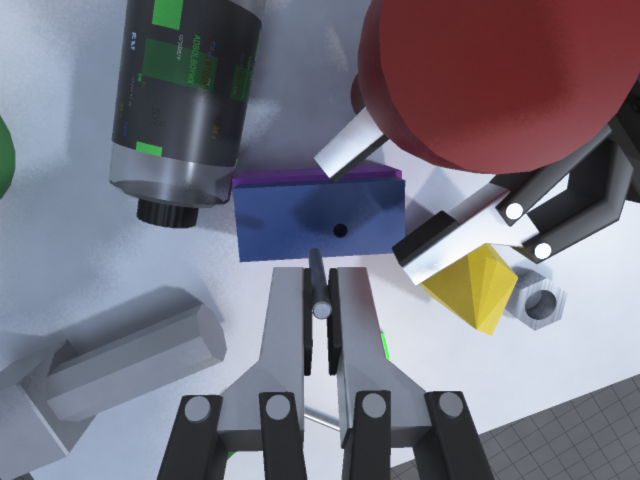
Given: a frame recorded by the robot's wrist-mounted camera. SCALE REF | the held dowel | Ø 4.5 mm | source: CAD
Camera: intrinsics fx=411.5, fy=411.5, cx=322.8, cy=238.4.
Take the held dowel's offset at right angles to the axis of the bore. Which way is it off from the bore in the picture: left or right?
Left

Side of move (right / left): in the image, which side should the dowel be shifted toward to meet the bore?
Right

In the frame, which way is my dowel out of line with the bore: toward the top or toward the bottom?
bottom

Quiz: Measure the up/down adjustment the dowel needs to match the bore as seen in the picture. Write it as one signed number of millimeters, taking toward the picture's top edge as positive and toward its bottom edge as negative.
+2.3 mm

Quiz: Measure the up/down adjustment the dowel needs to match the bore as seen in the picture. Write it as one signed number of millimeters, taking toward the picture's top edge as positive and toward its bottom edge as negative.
+2.3 mm
